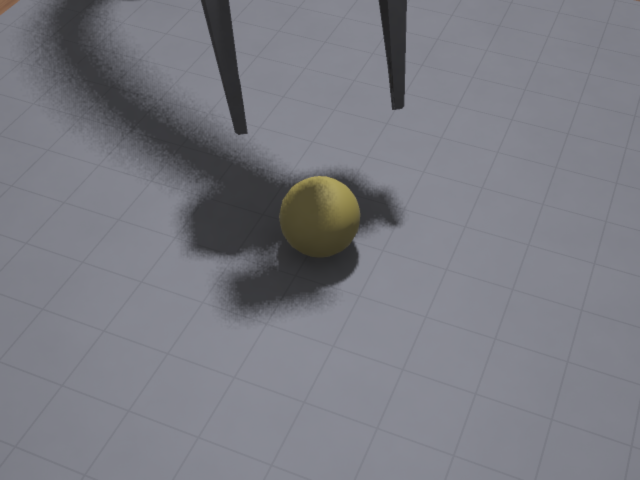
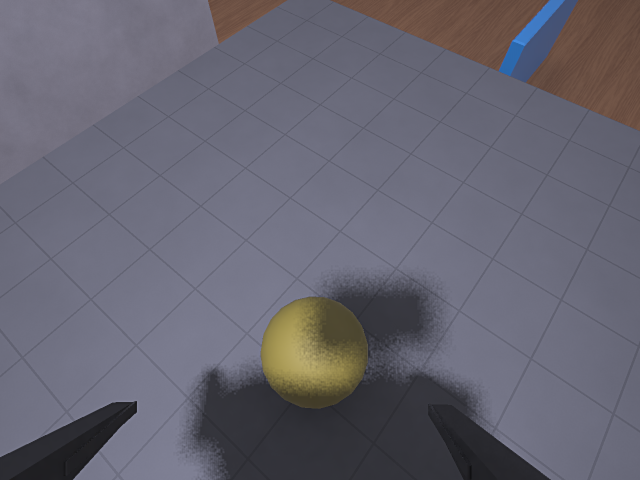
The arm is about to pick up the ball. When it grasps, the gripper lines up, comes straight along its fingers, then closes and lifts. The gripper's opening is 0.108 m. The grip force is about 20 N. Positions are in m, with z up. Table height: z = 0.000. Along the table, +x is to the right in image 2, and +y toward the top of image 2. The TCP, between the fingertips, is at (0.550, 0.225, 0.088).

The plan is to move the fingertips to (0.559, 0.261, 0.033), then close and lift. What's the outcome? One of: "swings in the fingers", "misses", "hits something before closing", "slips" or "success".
success
